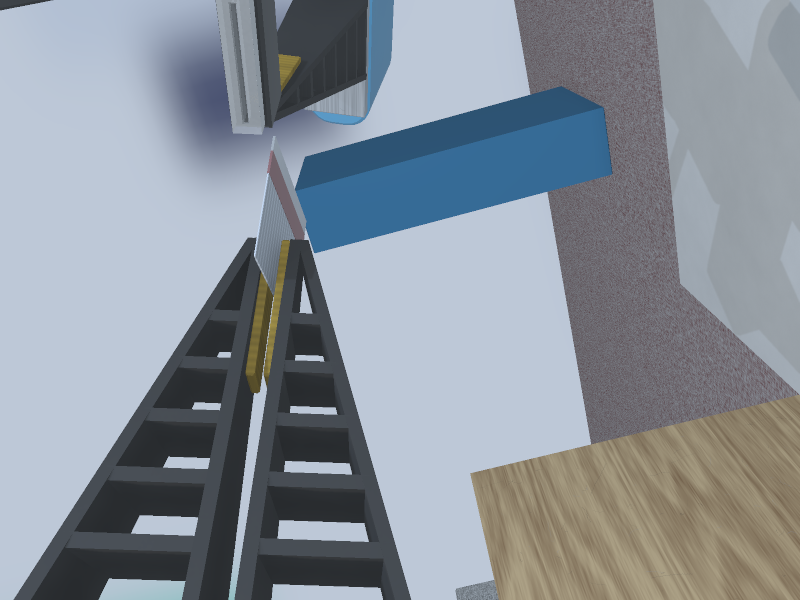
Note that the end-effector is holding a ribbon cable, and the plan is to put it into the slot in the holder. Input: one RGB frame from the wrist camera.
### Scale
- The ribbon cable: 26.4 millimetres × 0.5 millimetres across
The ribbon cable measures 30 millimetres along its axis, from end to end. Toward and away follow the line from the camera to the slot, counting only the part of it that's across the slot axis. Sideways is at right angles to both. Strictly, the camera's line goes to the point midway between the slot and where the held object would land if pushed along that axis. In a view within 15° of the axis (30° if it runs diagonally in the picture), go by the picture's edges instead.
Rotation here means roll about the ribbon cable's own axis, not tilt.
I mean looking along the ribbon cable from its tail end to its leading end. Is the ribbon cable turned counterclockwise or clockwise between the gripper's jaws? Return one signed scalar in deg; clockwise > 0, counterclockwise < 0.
-10
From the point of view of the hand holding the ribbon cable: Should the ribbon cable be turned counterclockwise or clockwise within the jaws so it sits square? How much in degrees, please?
10° clockwise
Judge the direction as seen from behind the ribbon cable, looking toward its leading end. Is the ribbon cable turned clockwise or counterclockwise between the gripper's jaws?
counterclockwise
